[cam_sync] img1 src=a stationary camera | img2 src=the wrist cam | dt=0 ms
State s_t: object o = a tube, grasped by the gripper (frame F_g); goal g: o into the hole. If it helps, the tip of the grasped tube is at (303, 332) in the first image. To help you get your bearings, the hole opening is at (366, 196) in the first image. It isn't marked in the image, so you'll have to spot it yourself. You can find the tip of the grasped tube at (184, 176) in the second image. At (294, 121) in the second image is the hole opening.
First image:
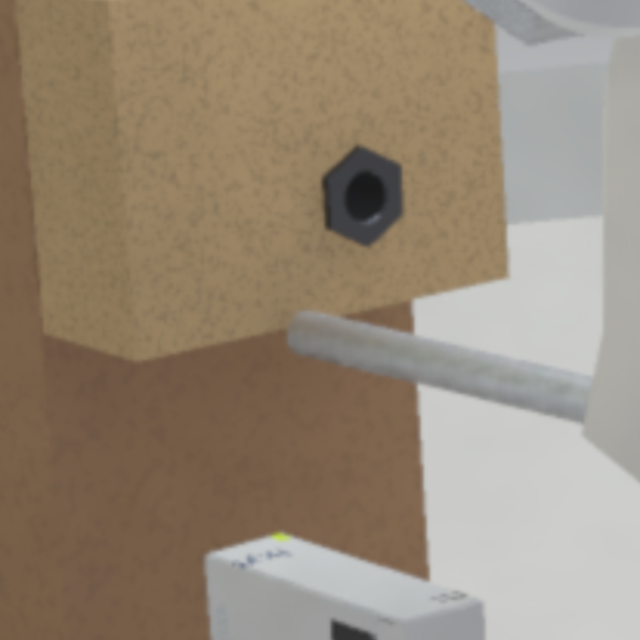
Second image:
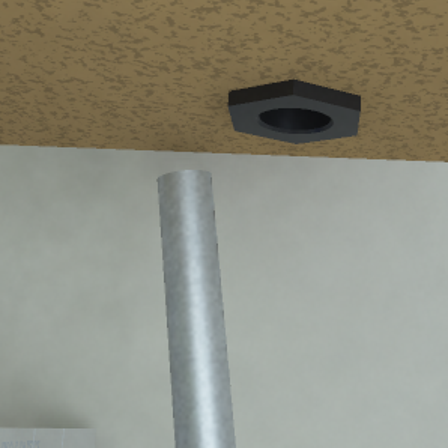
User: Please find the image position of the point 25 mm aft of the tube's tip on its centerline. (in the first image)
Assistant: (401, 355)
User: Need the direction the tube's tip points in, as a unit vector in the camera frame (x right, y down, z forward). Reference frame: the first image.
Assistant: [-0.66, -0.15, 0.73]
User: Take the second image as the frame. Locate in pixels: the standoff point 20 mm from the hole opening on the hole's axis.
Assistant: (286, 277)
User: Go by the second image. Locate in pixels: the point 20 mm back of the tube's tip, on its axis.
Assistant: (194, 310)
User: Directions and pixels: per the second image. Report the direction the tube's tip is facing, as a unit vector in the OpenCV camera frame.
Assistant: [-0.12, -0.93, 0.35]
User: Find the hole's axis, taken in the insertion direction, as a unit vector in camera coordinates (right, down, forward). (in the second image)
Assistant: [0.05, -0.92, 0.39]
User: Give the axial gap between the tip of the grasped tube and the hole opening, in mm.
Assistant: 1.9
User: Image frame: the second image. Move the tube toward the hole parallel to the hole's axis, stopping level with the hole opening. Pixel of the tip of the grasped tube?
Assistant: (185, 165)
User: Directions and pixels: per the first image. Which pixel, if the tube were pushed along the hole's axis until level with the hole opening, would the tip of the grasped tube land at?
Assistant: (297, 330)
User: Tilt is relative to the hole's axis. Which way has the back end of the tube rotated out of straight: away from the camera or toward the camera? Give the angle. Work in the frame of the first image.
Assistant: Away from the camera, 10°
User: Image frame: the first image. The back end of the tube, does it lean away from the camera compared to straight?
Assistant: Yes
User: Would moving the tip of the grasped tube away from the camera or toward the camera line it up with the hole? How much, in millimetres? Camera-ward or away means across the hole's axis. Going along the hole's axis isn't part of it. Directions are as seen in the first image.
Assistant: 8.2 mm away
